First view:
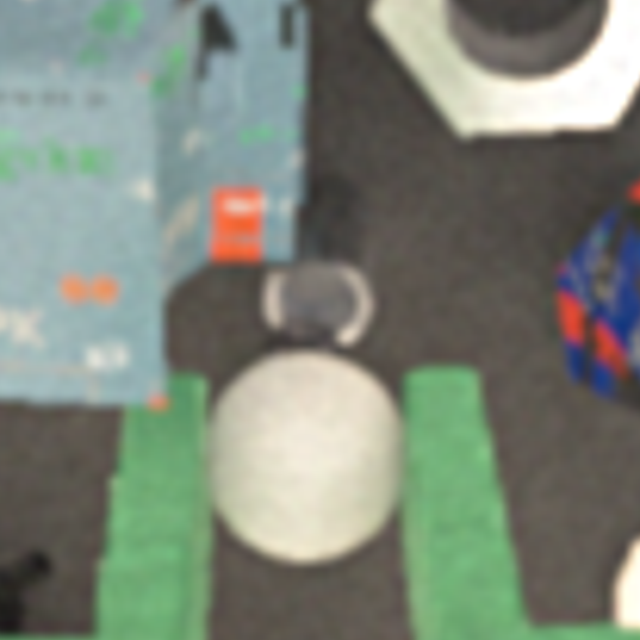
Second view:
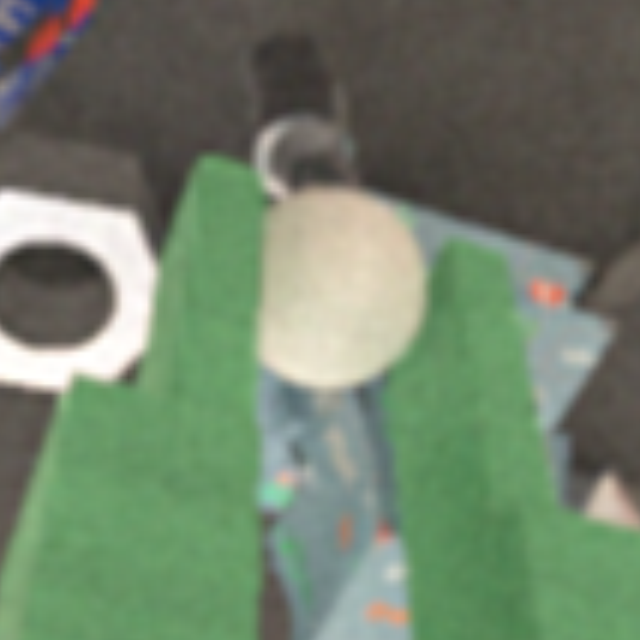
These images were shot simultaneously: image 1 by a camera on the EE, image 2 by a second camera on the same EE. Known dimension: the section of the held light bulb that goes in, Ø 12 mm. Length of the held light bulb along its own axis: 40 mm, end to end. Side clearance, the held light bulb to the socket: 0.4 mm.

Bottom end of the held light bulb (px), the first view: [302, 349]
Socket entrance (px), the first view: [317, 304]
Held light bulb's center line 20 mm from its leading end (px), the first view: [304, 425]
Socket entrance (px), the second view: [305, 159]
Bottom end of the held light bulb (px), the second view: [325, 183]
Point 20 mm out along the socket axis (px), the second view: [316, 229]
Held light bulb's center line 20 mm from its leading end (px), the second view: [327, 257]
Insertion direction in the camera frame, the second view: [-0.13, -0.51, 0.85]
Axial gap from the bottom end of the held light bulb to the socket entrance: 10 mm
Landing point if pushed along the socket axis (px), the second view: [320, 150]
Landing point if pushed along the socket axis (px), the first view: [307, 316]
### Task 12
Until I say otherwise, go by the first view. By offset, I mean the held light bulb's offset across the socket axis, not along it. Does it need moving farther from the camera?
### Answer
No.
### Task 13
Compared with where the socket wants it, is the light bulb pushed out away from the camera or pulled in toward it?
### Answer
Pushed out
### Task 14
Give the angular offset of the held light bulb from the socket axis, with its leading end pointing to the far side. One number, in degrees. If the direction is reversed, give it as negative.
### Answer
+1.4
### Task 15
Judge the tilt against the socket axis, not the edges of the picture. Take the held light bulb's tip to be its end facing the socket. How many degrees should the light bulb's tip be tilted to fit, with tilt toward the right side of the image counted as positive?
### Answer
4.6°
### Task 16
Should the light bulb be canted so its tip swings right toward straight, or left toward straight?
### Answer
Right
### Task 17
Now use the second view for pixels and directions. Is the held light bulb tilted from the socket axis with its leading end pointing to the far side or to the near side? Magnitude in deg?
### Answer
Far side, 1.7°
